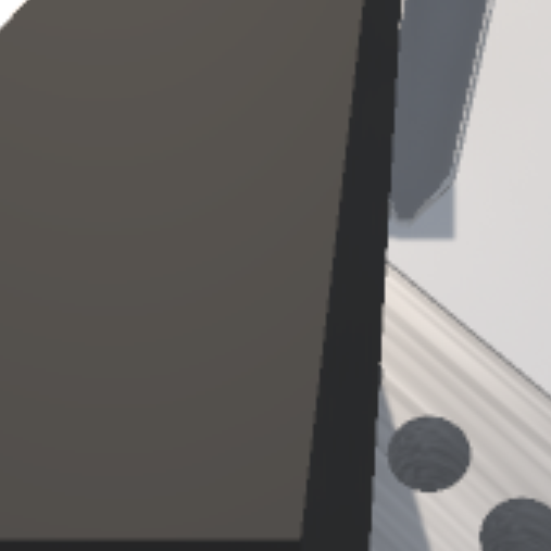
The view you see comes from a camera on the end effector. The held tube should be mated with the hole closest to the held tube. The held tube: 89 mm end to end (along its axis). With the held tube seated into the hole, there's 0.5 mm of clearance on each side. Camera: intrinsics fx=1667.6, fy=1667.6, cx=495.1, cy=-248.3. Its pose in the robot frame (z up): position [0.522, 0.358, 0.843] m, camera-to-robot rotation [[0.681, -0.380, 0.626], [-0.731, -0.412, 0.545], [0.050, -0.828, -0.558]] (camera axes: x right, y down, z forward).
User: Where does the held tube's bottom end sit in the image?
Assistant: [403, 218]
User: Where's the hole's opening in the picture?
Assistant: [429, 453]
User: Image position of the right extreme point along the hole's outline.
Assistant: [471, 454]
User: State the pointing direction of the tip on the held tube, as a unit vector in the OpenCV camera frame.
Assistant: [-0.16, 0.82, 0.55]
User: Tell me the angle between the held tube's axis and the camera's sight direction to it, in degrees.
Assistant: 40
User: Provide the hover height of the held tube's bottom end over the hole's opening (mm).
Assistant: 39.5
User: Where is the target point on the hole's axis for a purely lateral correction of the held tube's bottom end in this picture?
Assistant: [440, 218]
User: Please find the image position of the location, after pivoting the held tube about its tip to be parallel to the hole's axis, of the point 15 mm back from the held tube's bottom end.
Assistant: [406, 112]
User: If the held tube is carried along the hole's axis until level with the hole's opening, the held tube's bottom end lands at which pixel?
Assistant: [396, 453]
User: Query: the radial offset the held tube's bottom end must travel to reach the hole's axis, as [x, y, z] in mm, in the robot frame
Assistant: [2.6, -2.5, 0.0]
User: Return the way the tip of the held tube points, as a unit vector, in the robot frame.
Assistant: [-0.07, 0.08, -0.99]
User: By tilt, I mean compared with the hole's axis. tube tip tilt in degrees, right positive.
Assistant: -6
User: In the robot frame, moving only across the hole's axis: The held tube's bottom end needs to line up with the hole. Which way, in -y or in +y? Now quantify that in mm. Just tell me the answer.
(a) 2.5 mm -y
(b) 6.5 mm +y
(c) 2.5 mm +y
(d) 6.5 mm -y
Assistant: a
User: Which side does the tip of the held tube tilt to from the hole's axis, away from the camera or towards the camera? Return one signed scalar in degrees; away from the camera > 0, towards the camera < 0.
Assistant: 0
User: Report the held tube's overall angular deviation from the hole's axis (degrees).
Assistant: 6
